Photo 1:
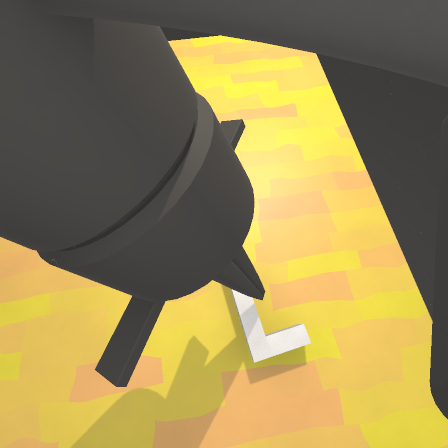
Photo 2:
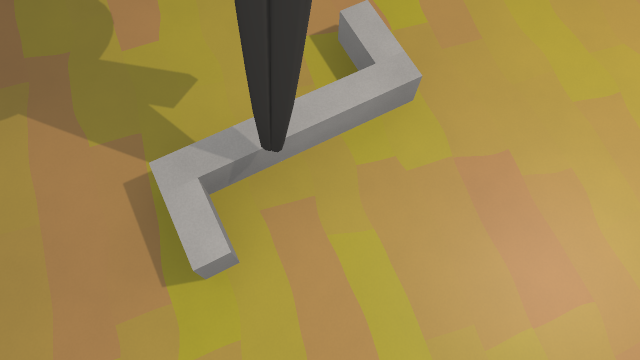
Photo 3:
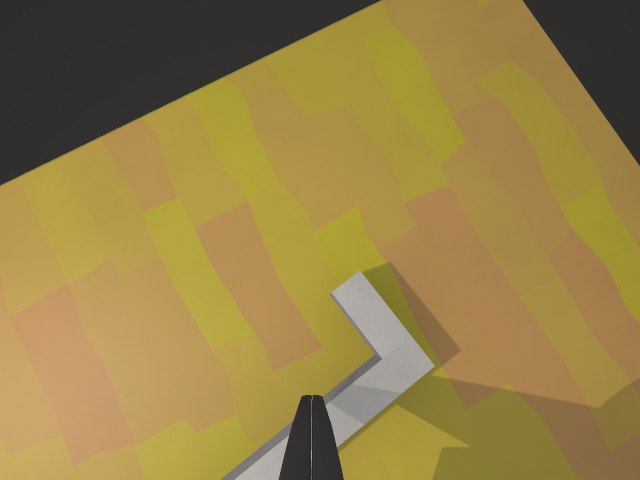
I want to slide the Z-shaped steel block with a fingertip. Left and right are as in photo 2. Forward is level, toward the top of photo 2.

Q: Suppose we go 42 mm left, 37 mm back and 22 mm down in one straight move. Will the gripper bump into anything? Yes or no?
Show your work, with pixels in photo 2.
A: Path of the gripper's tip: (272, 147) to (171, 252)
Height above the table: 31 mm to 9 mm
After 32 mm, a finger hits the Z-shaped steel block at (208, 205).
Answer: Yes
